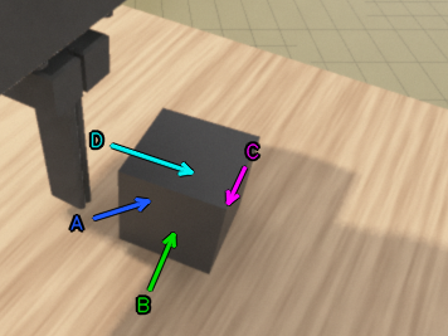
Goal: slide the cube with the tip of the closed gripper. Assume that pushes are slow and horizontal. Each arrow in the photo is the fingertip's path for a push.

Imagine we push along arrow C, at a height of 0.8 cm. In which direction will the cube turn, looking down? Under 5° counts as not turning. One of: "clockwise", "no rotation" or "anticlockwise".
clockwise
